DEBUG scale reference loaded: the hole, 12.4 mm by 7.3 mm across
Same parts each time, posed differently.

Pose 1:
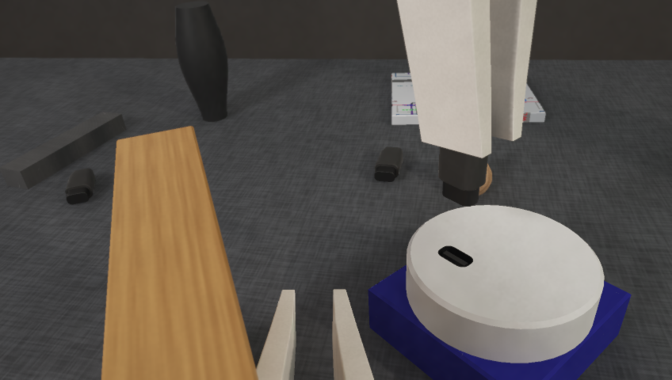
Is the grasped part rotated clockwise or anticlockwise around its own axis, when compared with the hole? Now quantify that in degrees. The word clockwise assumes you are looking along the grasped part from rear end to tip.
0°
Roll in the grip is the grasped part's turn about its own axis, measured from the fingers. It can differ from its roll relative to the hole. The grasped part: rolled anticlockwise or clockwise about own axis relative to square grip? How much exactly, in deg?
0°
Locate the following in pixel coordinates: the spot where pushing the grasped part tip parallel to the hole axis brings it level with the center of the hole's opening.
(455, 256)

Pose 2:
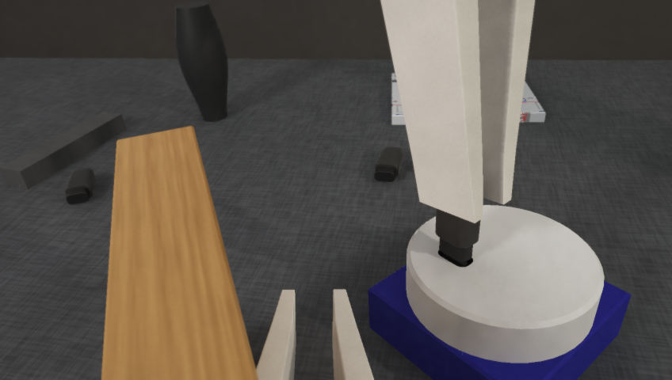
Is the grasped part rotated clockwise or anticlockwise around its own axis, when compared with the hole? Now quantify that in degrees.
3° clockwise
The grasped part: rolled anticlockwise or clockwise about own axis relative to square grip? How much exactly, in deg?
3° clockwise
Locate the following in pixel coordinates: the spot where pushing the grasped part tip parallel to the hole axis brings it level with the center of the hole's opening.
(455, 256)

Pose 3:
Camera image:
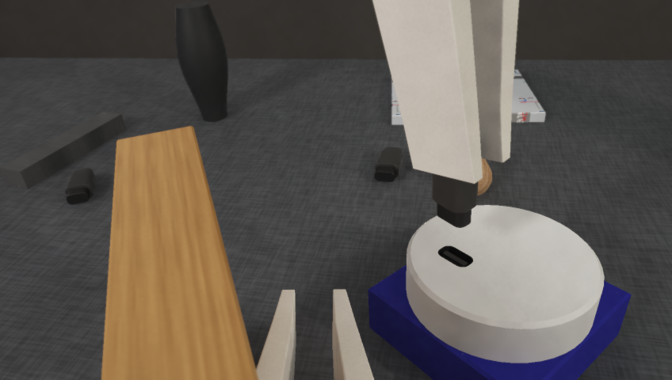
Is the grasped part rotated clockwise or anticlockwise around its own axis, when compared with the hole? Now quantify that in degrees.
5° clockwise
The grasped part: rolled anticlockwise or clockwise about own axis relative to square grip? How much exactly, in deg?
9° clockwise
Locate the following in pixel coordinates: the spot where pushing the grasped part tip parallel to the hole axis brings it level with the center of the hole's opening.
(450, 256)

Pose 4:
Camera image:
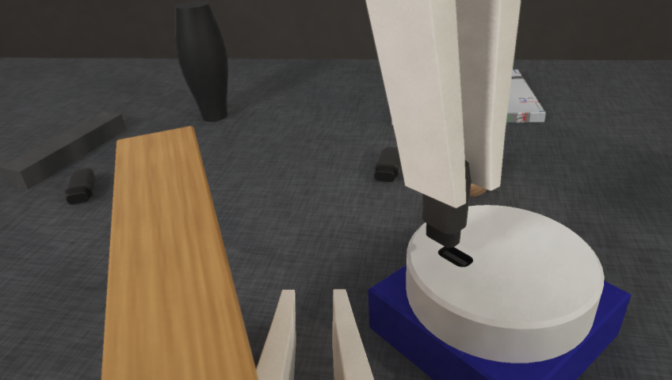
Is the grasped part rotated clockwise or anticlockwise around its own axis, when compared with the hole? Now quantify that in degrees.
1° anticlockwise
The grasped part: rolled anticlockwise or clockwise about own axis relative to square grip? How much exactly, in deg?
6° anticlockwise
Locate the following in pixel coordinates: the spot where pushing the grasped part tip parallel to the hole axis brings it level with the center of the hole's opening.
(441, 259)

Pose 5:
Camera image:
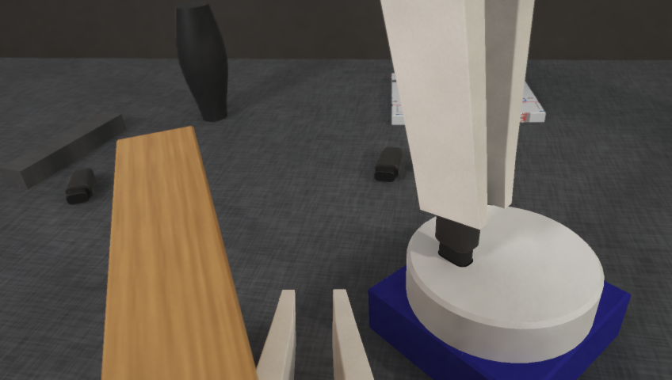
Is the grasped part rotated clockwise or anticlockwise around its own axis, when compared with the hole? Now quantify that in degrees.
0°
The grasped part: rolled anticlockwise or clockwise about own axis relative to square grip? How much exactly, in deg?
5° clockwise
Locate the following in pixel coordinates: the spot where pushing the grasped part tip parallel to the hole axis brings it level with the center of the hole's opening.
(455, 256)

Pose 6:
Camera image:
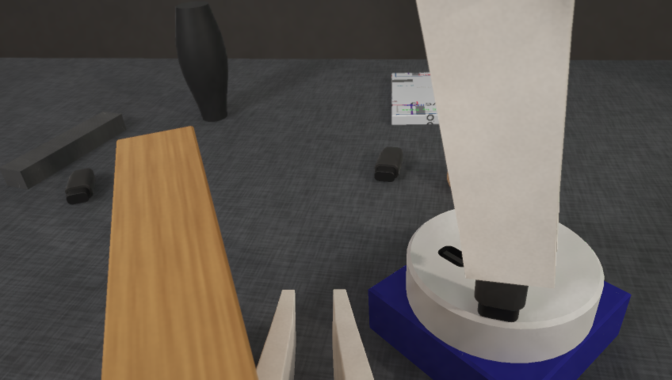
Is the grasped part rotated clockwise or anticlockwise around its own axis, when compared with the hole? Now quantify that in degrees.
30° anticlockwise
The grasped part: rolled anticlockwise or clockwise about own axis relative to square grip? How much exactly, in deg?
2° anticlockwise
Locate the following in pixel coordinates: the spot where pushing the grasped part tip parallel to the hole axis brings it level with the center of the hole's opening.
(497, 312)

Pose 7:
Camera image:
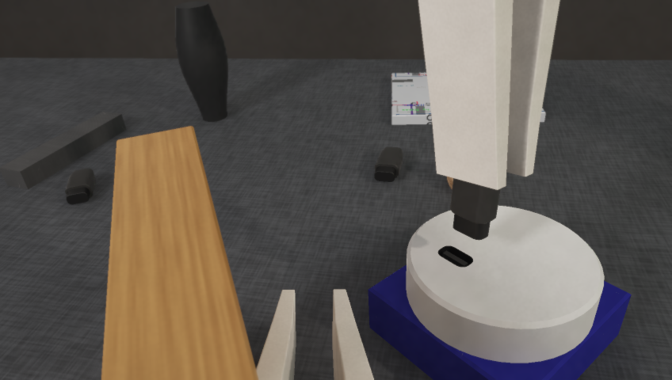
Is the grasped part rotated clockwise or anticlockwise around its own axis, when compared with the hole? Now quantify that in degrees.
0°
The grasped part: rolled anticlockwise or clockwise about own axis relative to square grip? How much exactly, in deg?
0°
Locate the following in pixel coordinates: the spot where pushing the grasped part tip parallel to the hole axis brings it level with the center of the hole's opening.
(467, 260)

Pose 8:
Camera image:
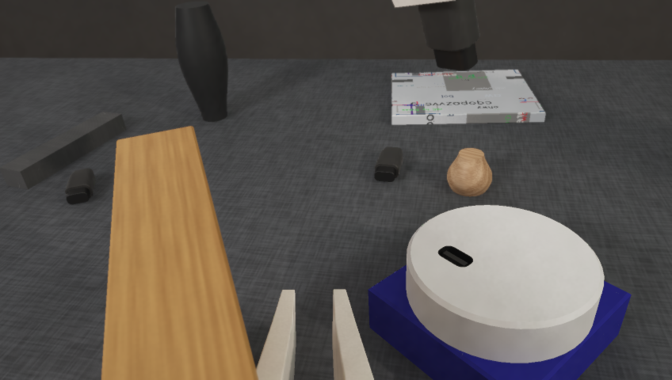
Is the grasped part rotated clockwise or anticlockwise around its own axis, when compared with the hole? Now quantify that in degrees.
1° anticlockwise
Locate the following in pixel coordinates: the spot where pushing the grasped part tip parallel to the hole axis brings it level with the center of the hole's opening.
(444, 252)
